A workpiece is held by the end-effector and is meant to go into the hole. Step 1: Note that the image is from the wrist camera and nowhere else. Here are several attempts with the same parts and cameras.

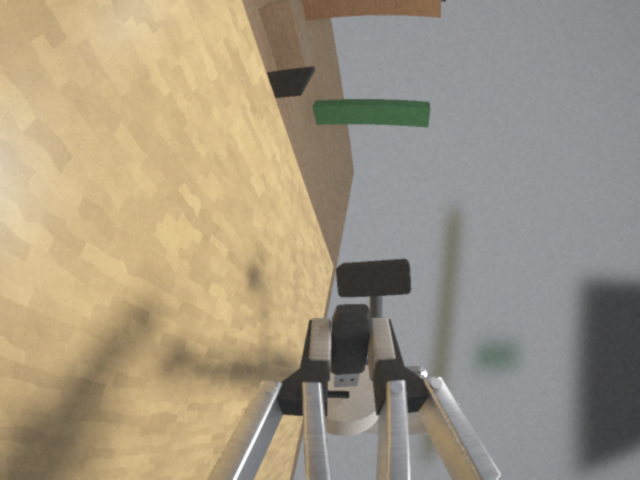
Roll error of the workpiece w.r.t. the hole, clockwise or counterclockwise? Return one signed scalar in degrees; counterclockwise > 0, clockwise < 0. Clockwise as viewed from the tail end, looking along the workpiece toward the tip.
7
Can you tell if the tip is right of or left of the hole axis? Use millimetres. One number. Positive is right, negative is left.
4
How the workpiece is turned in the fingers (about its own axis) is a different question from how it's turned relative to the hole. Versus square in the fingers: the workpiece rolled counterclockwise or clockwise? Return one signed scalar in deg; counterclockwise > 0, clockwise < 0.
5
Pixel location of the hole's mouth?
(337, 394)

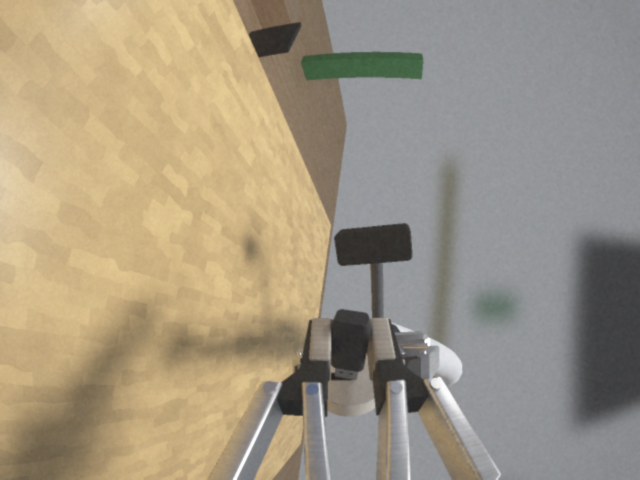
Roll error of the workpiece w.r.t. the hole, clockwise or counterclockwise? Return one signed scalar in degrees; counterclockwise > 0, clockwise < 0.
-12
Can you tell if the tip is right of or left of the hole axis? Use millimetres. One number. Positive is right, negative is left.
2
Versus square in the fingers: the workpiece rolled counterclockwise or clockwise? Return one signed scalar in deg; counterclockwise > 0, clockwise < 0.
-12
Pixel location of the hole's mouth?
(342, 376)

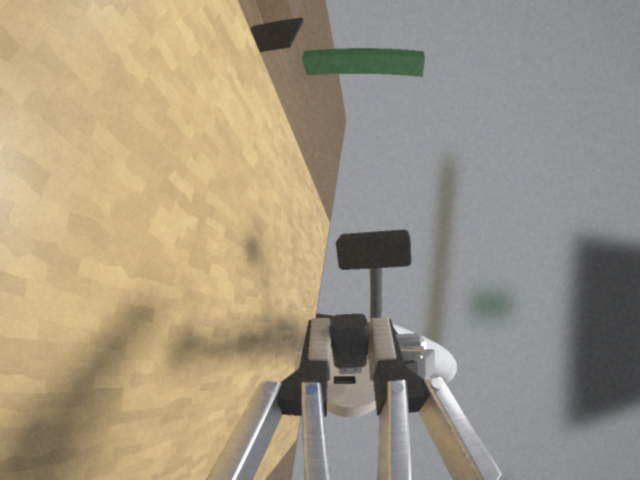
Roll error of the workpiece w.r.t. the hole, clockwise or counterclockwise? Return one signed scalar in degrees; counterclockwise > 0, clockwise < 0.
0
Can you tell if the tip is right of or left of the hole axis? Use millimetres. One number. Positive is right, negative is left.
3
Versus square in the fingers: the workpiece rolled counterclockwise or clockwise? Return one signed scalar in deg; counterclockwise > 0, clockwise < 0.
0
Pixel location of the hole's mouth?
(344, 380)
